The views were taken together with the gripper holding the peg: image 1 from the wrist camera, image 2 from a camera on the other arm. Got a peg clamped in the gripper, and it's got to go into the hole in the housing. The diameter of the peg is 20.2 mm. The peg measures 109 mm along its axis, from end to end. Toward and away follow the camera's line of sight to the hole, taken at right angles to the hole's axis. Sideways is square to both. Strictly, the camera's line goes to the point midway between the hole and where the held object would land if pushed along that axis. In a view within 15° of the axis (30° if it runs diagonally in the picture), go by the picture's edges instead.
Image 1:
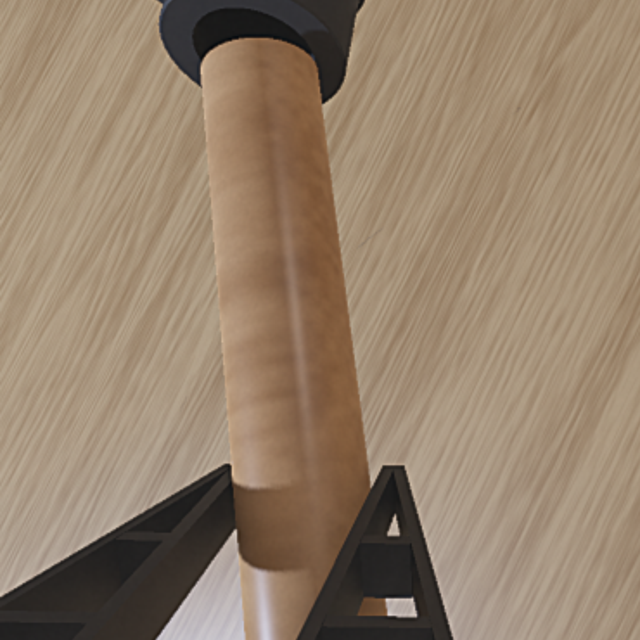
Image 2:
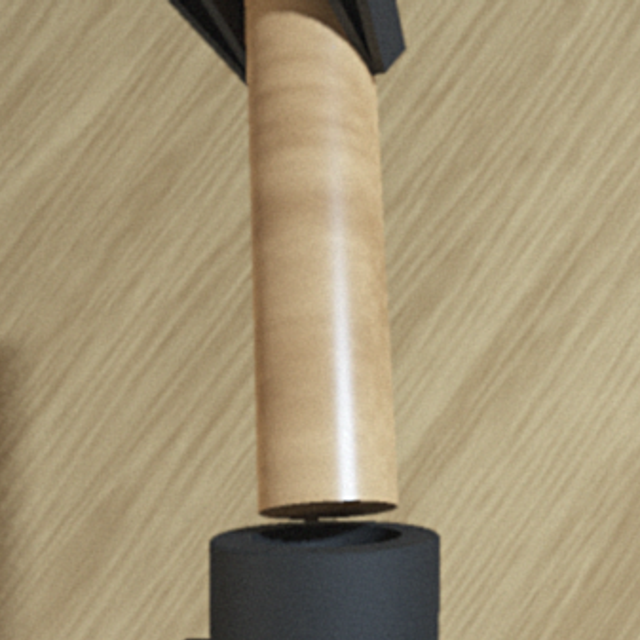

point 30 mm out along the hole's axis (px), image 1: [221, 186]
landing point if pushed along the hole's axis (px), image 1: [264, 60]
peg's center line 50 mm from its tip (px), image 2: [317, 200]
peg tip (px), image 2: [329, 510]
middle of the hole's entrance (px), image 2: [328, 534]
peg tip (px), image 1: [260, 73]
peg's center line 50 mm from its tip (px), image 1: [287, 329]
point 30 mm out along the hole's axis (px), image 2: [329, 330]
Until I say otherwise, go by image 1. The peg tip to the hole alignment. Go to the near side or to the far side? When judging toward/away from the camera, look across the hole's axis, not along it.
near side
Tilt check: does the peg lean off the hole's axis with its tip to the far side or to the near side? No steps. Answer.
near side
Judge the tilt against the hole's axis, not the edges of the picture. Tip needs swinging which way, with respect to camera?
Away from the camera.
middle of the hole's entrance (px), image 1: [254, 54]
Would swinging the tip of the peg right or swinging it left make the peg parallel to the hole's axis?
right
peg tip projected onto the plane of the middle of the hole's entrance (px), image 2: [329, 532]
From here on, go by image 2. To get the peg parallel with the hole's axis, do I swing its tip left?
yes
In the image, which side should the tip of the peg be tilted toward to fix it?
Left
